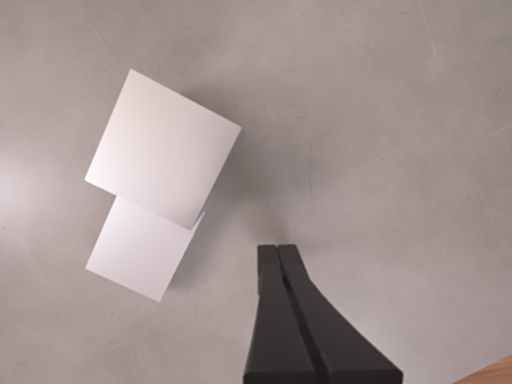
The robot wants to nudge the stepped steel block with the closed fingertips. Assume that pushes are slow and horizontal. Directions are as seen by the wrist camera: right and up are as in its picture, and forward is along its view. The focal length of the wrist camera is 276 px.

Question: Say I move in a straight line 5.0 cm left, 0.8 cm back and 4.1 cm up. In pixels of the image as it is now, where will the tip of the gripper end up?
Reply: (170, 167)

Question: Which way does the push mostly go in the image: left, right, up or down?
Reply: left

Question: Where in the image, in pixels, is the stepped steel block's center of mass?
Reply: (170, 177)

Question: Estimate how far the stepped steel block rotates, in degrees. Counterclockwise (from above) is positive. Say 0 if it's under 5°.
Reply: 0

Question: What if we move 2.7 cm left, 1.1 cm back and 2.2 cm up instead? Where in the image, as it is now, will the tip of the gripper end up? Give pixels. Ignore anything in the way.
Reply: (219, 209)

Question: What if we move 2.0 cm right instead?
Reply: (316, 252)

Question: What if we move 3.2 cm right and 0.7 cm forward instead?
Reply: (338, 249)

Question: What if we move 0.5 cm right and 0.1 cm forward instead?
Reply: (287, 251)
